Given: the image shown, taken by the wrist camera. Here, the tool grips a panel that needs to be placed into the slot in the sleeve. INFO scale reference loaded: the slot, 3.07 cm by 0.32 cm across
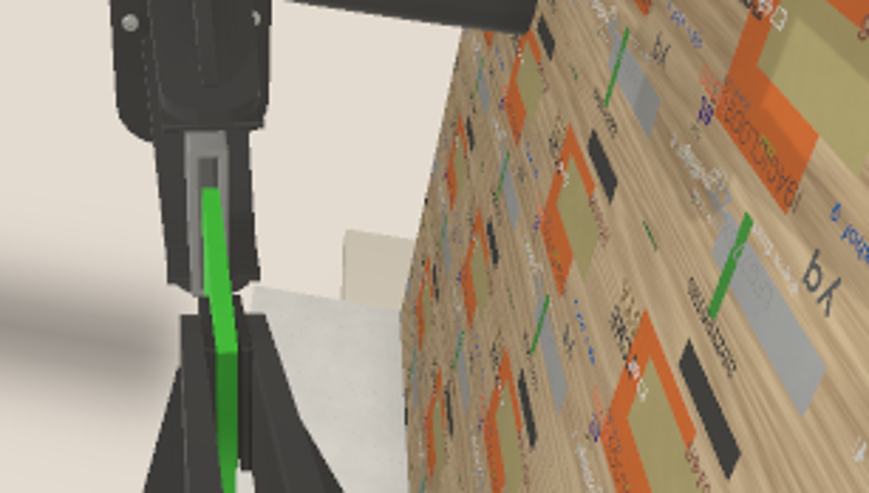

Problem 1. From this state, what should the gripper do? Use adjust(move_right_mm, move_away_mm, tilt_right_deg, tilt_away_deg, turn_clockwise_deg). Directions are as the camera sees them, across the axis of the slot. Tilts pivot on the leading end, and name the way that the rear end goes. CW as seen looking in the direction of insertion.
adjust(0.1, 0.0, 0, 0, 0)
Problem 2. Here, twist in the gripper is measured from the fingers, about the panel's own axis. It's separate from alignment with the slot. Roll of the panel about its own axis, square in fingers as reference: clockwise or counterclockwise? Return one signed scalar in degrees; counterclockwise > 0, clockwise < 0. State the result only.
1
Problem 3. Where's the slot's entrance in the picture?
(209, 227)
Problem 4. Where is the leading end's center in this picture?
(211, 256)
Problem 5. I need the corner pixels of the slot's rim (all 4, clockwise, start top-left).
(199, 159), (217, 158), (218, 289), (201, 290)
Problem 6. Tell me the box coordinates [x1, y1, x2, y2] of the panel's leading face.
[202, 187, 219, 320]
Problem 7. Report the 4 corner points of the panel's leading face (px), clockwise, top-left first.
(202, 187), (219, 187), (219, 319), (204, 320)
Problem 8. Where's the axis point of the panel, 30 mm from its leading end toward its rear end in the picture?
(223, 390)
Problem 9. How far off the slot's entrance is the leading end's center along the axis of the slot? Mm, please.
8.1 mm
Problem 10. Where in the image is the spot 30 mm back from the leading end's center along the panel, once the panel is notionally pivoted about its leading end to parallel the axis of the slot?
(223, 390)
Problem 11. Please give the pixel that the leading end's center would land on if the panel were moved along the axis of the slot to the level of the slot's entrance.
(208, 227)
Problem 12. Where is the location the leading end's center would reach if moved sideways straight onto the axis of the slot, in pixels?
(211, 256)
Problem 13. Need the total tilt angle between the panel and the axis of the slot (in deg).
0°
